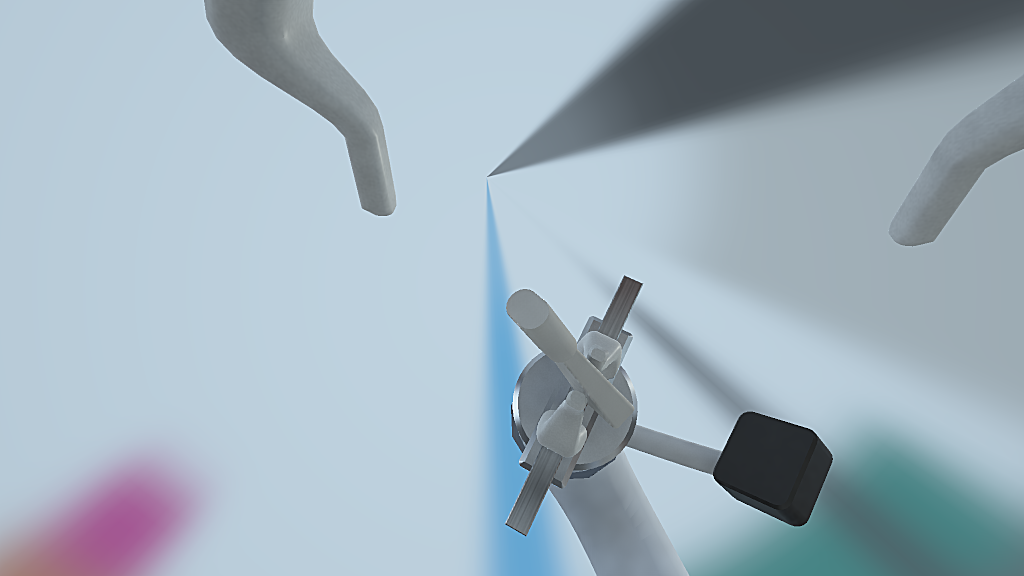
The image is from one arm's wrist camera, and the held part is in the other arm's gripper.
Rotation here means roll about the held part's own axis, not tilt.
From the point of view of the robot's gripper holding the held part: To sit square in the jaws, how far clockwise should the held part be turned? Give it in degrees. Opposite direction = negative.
19

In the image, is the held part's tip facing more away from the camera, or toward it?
Toward

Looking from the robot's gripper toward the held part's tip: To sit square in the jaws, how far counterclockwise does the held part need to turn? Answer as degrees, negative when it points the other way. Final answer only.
-19

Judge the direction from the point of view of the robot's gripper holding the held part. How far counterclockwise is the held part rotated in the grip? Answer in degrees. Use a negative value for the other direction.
19

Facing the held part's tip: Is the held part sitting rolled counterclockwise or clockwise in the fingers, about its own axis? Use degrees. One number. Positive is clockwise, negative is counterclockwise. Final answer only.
19
